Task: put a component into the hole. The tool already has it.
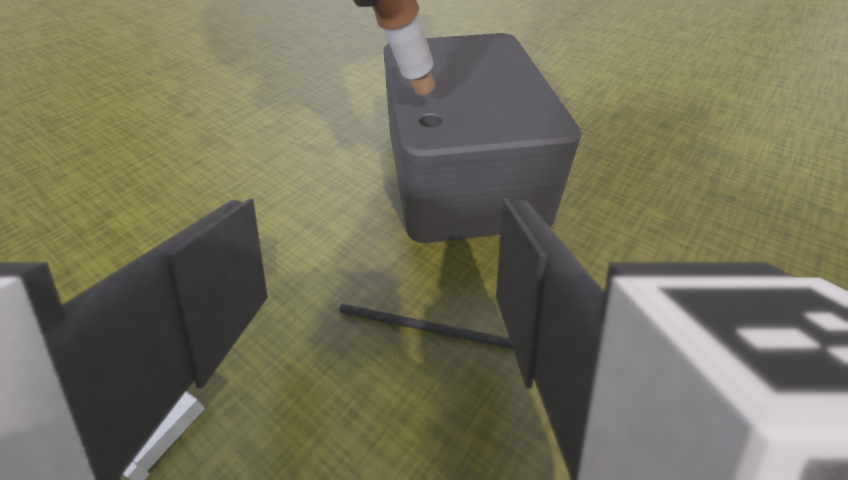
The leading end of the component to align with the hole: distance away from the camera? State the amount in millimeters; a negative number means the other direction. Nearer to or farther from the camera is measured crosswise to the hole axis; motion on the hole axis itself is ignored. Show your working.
Leading end at (424, 87), hole at (430, 120)
Gap along the axis ≈ 6.2 mm
Pushed straight in, it lands at (424, 110)
Its miss has a component of 9.7 px further from the camera
Scale that way ≈ 2.12 px/mm
Offset = 9.7 / 2.12 = 4.6 mm
=> -4.6
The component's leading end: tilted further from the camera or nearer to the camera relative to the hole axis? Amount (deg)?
11° further
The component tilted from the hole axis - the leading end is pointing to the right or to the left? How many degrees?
17° right
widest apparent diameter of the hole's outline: 23 px
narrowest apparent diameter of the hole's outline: 12 px
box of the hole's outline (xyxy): [419, 114, 441, 126]
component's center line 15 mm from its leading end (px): (404, 33)
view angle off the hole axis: 58°
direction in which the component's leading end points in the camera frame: [0.29, 0.50, 0.81]
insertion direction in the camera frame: [0.01, 0.67, 0.74]
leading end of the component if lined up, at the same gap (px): (430, 97)
